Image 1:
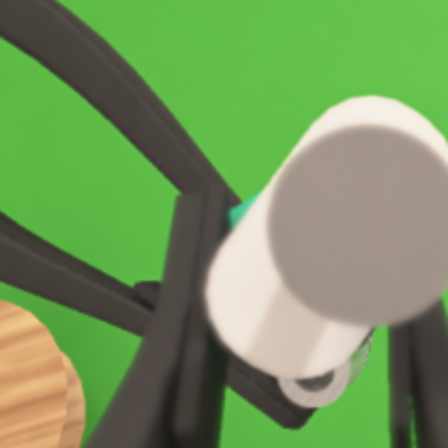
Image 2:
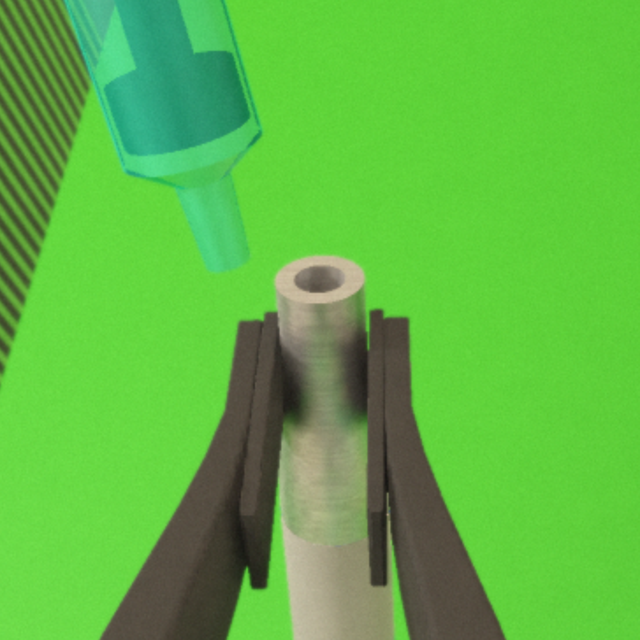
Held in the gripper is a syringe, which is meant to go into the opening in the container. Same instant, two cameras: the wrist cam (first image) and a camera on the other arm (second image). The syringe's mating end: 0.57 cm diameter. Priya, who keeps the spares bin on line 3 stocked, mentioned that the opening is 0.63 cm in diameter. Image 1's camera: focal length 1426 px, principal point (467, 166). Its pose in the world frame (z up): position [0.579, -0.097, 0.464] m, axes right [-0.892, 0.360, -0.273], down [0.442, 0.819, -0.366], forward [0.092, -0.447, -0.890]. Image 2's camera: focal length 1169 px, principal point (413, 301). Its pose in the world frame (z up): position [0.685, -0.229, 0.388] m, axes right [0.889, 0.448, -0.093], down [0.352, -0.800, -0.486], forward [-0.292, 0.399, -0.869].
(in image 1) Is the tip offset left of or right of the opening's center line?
Left
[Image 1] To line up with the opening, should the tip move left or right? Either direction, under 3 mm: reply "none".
Right
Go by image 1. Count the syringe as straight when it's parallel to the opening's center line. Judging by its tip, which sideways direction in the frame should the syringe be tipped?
Right
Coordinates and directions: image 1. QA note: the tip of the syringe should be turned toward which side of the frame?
Right
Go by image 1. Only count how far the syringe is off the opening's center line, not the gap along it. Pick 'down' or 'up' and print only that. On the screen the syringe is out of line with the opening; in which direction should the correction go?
down
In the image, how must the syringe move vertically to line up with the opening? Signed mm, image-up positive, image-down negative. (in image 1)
-17 mm
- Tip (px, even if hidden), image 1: (238, 264)
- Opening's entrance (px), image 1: (313, 371)
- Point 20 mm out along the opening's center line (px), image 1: (304, 388)
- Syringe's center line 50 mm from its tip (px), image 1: (296, 247)
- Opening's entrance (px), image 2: (319, 278)
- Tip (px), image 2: (228, 262)
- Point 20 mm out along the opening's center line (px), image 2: (309, 127)
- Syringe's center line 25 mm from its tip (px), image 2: (152, 20)
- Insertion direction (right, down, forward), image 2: [0.01, 0.83, 0.55]
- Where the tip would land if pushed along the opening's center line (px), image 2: (241, 368)
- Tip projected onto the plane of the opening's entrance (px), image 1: (248, 260)
